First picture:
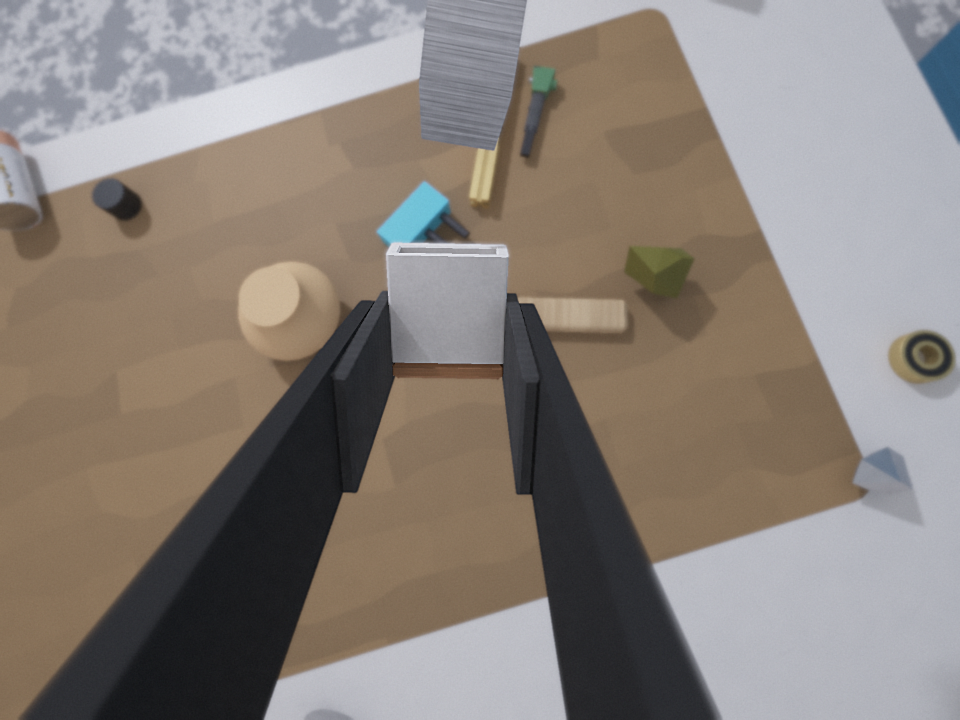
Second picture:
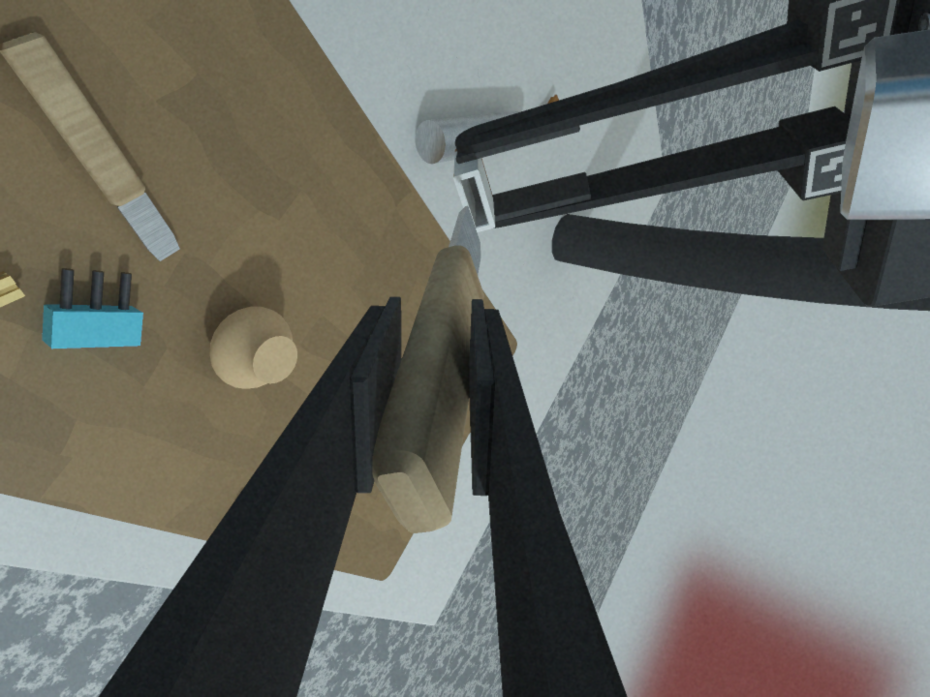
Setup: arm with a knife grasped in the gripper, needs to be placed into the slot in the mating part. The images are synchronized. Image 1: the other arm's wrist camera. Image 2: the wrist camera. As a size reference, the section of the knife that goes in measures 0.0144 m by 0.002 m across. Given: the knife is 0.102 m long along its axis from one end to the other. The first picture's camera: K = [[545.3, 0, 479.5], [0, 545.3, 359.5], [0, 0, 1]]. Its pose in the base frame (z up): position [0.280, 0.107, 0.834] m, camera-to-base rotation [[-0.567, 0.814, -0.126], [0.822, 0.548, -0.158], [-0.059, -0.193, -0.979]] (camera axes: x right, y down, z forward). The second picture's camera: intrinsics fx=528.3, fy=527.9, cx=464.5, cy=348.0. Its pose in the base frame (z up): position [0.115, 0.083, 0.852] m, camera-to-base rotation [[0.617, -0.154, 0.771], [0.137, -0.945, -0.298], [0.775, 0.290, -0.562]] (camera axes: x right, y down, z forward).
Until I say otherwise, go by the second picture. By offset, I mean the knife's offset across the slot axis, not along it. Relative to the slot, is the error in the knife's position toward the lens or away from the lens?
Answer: Toward the lens

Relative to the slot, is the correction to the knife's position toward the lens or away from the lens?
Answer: Away from the lens

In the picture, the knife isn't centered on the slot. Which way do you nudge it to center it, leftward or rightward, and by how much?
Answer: Rightward, 0.8 mm

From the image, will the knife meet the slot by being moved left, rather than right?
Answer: No

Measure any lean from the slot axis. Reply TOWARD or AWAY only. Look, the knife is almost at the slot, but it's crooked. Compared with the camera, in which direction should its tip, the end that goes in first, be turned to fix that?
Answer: TOWARD

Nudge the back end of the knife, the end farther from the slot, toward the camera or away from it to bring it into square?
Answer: Away from it

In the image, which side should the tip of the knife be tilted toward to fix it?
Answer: Left

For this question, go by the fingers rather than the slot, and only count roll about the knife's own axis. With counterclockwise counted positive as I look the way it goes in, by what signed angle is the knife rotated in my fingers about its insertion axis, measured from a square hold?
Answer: 20°

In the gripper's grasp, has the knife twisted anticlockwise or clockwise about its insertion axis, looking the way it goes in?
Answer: Anticlockwise
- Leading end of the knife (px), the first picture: [458, 145]
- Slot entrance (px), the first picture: [448, 249]
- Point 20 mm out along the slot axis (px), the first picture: [447, 125]
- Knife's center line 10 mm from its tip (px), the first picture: [467, 76]
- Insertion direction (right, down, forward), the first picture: [-0.02, 0.89, 0.45]
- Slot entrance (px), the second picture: [474, 203]
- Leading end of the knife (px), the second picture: [472, 224]
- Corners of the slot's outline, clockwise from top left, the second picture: [460, 180], [474, 176], [488, 224], [475, 227]
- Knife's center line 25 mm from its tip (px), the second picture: [464, 261]
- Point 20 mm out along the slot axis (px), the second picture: [475, 234]
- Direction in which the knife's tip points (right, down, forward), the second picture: [0.10, -0.57, 0.82]
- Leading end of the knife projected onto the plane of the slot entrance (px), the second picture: [472, 198]
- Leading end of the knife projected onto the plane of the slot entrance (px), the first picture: [457, 249]
